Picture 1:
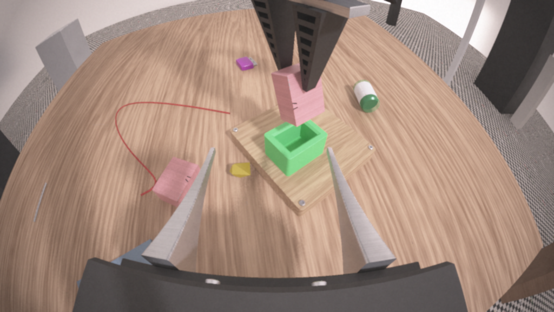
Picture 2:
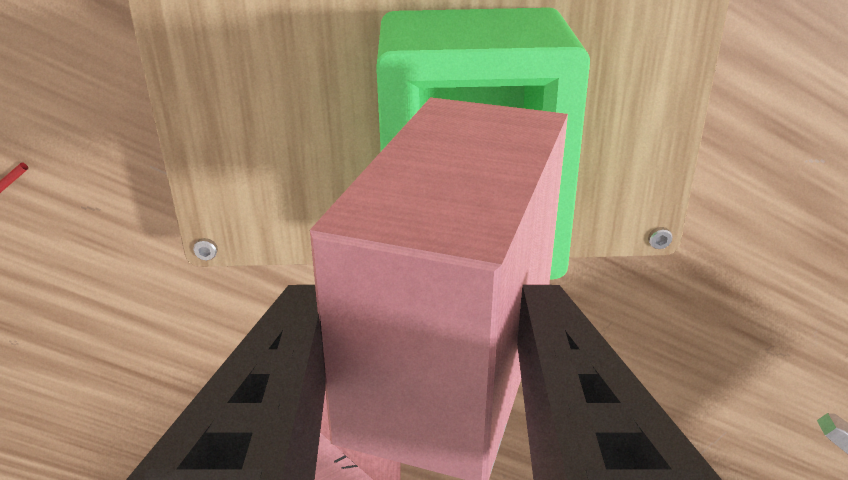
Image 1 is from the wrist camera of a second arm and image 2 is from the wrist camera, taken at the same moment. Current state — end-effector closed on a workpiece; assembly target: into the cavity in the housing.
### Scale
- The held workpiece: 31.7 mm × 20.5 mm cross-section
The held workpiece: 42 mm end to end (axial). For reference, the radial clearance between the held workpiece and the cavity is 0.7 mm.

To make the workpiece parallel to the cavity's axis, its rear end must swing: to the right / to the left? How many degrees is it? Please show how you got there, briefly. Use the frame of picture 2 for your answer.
Leading end at (492, 199)
30 mm back along its center line: (434, 308)
If it were straight, that would be at (518, 316)
The difference has a component of 80.3 px to the left
At about 8.1 px/mm, that's 80.3 / 8.1 = 9.9 mm
Its rear end leans asin(9.9 / 30) = 19° that way, so its leading end points to the right
=> 19° right
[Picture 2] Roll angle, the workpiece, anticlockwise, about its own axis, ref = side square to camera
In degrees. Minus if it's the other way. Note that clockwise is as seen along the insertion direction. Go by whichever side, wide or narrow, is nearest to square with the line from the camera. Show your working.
Across its leading end, its midline runs from (434, 190) to (554, 208)
Square to the camera, that would run from (438, 171) to (547, 227)
So it's rolled about 22° anticlockwise
=> 22
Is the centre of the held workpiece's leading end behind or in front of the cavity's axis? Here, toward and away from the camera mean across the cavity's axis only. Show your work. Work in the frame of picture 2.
Picture 2: leading end at (492, 199), cavity at (480, 176)
Picture 1: leading end at (303, 115), cavity at (296, 134)
Let g be the gap along the axis, d the offset away from picture 2's camera, and s the offset to the right in picture 2
s ≈ 1.3 mm
In picture 2 it looks 3.9 mm out along the axis: 0.46 g + 0.89 d - 0.01 s = 3.9
In picture 1 it looks 15.9 mm out along the axis: 0.68 g - 0.62 d - 0.39 s = 15.9
Solving: g = 19.1 mm, d = -5.5 mm
=> In front
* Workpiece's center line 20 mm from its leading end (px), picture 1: (299, 93)
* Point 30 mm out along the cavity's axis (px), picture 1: (299, 108)
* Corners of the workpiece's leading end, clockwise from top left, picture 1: (282, 119), (308, 106), (323, 111), (296, 126)
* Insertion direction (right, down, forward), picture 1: [-0.01, 0.60, 0.80]
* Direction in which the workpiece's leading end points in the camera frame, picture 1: [0.20, 0.78, 0.59]
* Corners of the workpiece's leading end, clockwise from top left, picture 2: (435, 100), (563, 115), (545, 289), (434, 268)
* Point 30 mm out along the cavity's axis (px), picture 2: (498, 267)
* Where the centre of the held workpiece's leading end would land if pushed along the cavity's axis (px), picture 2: (482, 148)
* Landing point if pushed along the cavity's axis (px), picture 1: (301, 131)
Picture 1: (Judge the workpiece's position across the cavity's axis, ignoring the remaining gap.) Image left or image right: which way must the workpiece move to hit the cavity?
Image left
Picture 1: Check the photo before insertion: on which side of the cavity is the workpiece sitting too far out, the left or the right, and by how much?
The right, 4.0 mm
